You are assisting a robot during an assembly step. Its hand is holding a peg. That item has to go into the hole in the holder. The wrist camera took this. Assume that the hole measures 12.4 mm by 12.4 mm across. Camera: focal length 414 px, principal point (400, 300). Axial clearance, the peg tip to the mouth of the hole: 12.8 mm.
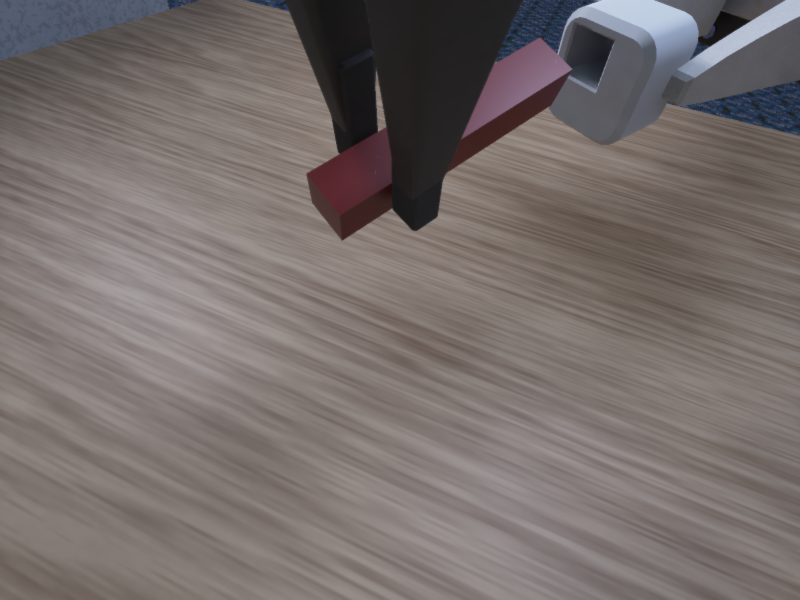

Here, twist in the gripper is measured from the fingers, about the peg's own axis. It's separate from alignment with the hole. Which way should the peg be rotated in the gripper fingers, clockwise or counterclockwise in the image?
Counterclockwise
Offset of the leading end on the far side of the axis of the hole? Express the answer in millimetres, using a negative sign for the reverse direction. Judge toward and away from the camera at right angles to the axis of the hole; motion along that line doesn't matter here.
+1.9
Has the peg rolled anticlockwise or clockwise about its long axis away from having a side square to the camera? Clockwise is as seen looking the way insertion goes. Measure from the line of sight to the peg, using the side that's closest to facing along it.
Anticlockwise
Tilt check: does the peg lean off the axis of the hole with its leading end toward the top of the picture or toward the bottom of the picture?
Up
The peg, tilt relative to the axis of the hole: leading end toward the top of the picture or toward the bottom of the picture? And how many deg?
Up, 8 degrees
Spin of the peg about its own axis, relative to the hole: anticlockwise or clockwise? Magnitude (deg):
Clockwise, 19 degrees
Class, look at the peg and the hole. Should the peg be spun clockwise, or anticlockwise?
anticlockwise
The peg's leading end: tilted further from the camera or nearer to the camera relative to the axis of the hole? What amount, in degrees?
0 degrees
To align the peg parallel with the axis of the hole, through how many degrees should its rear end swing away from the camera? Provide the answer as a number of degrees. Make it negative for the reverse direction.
0
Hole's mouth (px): (585, 57)
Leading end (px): (545, 72)
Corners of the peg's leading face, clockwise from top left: (540, 37), (572, 69), (551, 105), (522, 75)
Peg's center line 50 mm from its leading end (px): (398, 163)
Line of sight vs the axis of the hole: 40 degrees
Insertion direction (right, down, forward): [0.83, -0.46, 0.31]
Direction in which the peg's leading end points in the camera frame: [0.78, -0.57, 0.25]
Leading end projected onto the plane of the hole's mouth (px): (579, 59)
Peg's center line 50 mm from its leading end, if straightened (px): (387, 135)
